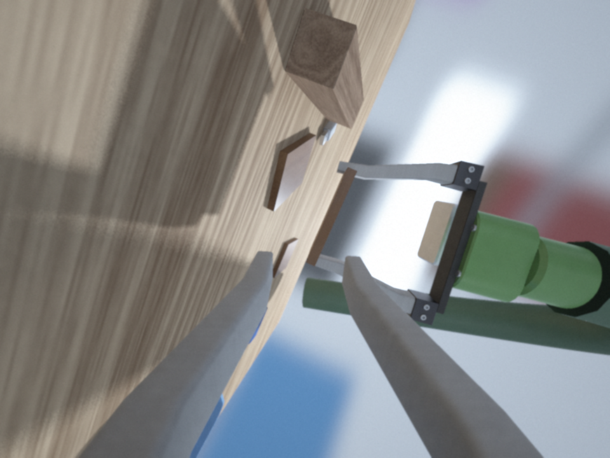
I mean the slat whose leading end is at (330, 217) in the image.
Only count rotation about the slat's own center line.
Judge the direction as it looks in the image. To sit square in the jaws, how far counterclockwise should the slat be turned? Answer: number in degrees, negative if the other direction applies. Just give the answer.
9
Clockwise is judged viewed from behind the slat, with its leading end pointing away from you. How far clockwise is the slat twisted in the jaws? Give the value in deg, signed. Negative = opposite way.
-9
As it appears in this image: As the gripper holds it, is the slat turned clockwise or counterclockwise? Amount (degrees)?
clockwise, 9°
